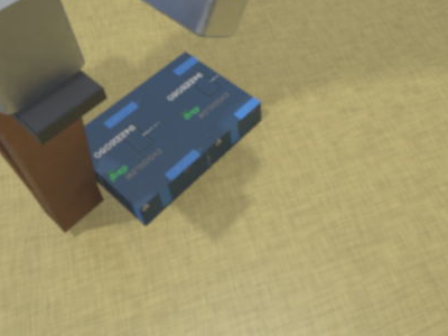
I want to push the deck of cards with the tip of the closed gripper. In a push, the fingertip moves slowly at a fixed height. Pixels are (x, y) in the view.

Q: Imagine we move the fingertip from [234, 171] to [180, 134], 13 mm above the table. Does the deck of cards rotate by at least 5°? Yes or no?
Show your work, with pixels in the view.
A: In the view, it goes mostly left.
The center of mass is at [167, 130]. Projected to the push's height, it's at [166, 125].
The push's line passes through the center of mass.
Pushing left, through the center of mass, slides it with almost no turn.
Answer: No
